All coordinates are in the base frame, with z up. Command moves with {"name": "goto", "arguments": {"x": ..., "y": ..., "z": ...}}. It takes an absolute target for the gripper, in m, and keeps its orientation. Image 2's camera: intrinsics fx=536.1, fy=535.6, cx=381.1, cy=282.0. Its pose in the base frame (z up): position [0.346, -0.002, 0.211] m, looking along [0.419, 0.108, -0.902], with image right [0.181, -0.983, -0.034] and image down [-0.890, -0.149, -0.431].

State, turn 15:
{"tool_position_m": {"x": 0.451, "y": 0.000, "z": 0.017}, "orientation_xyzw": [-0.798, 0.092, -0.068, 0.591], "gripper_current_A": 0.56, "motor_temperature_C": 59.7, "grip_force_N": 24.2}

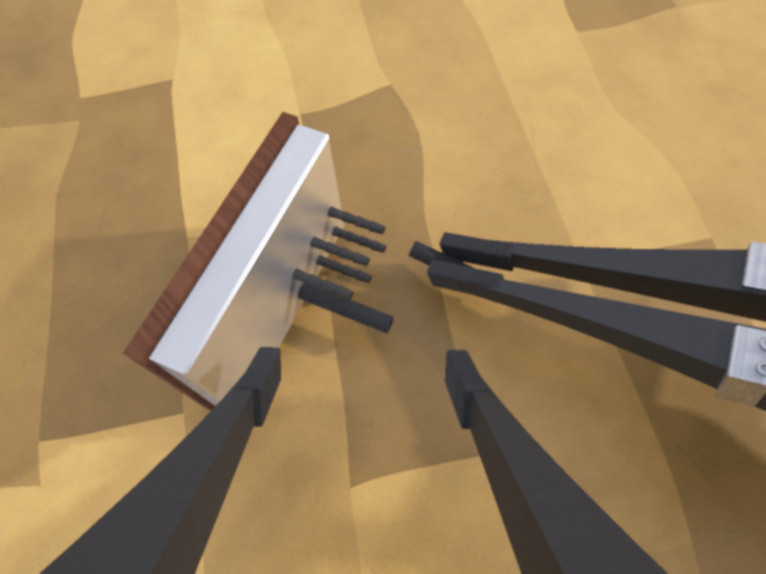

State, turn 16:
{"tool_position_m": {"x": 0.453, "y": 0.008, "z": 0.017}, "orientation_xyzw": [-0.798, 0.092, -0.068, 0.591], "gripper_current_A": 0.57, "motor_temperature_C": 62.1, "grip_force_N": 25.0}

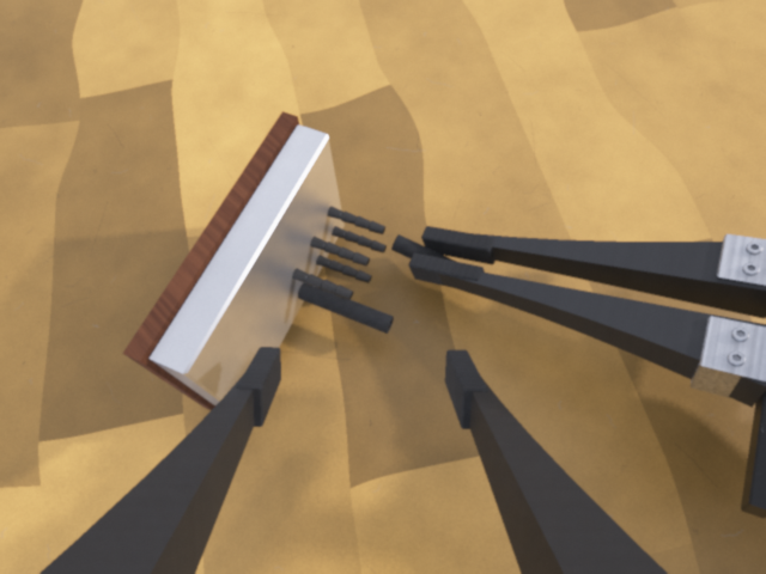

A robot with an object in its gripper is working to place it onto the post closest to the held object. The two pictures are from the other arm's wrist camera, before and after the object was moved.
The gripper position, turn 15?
{"x": 0.451, "y": 0.000, "z": 0.017}
